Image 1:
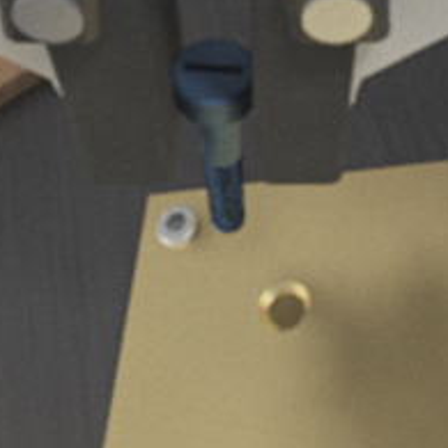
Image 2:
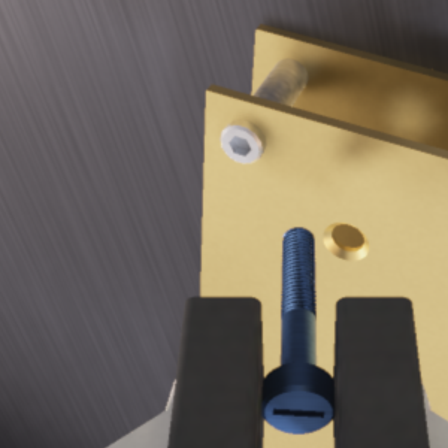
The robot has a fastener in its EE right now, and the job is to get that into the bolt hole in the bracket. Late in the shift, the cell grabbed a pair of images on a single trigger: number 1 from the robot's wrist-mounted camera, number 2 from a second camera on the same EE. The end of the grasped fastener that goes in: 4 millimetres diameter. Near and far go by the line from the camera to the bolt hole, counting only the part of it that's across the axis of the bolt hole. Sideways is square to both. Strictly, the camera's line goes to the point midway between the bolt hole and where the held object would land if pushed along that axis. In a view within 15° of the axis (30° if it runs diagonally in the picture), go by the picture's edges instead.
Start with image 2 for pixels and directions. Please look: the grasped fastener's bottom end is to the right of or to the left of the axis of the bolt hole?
Left

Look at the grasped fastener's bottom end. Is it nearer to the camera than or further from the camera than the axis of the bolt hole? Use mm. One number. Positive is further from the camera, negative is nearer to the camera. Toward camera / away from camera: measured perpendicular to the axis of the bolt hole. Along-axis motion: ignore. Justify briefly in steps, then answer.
Image 2: tip at [298, 238], bolt hole at [345, 241]
Image 1: tip at [228, 219], bolt hole at [283, 306]
Let g be the gap along the axis, d the offset away from image 2's camera, and s the offset to the right in image 2
s ≈ -5.4 mm
In image 2 it looks 2.2 mm out along the axis: 0.68 g + 0.73 d + 0.02 s = 2.2
In image 1 it looks 11.3 mm out along the axis: 0.52 g - 0.47 d - 0.71 s = 11.3
Solving: g = 9.3 mm, d = -5.5 mm
Final answer: -5.5

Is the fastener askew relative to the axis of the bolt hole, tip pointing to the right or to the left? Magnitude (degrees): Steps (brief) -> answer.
Tip at [298, 238]
20 mm back along its center line: [298, 363]
If it were straight, that would be at [233, 353]
The difference has a component of 62.1 px to the right
At about 9.49 px/mm, that's 62.1 / 9.49 = 6.5 mm
Its tail end leans asin(6.5 / 20) = 19° that way, so its tip points to the left
Final answer: 19° left
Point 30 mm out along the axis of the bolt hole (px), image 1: [167, 172]
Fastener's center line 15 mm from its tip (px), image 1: [220, 144]
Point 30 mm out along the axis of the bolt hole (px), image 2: [260, 409]
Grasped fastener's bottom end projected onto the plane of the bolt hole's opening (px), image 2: [324, 193]
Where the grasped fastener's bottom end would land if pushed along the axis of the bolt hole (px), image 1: [258, 256]
